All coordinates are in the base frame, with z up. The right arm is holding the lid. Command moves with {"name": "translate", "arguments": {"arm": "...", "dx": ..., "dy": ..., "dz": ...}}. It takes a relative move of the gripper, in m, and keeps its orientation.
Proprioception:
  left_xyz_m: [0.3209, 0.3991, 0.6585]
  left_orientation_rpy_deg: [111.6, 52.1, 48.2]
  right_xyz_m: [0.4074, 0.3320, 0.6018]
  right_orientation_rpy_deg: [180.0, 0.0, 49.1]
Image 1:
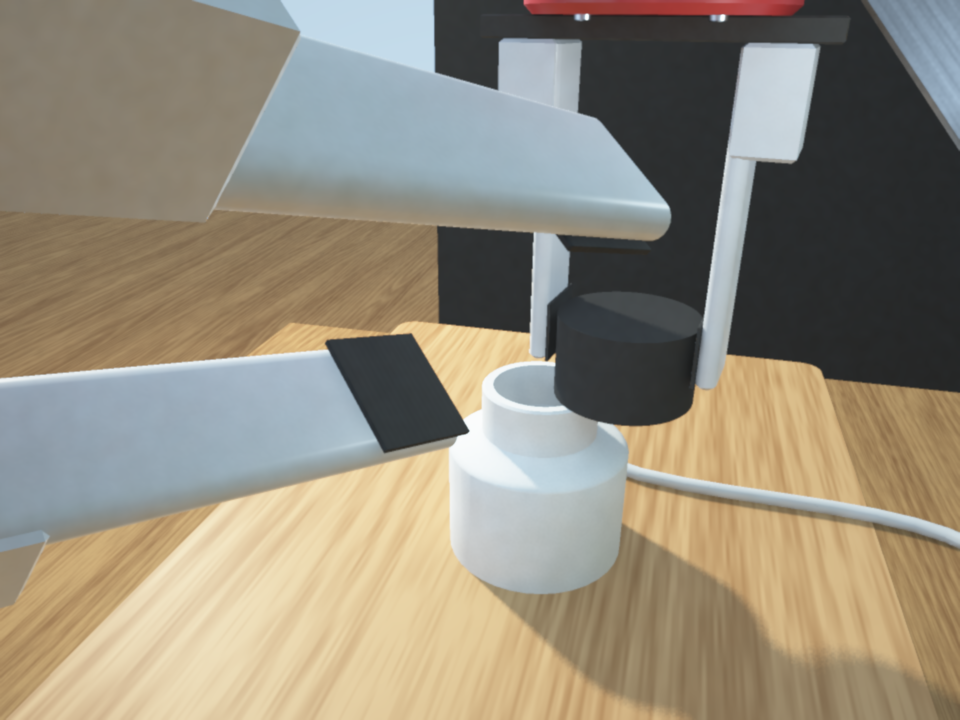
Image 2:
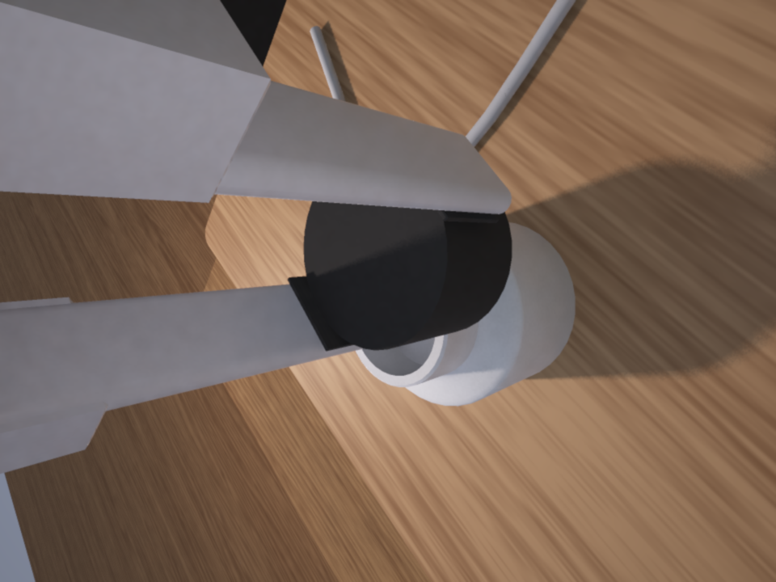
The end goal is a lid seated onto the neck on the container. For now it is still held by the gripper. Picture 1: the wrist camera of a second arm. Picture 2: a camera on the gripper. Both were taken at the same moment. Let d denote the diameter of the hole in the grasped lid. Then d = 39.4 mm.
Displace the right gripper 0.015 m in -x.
{"name": "translate", "arguments": {"arm": "right", "dx": -0.0150, "dy": 0.0000, "dz": 0.0000}}
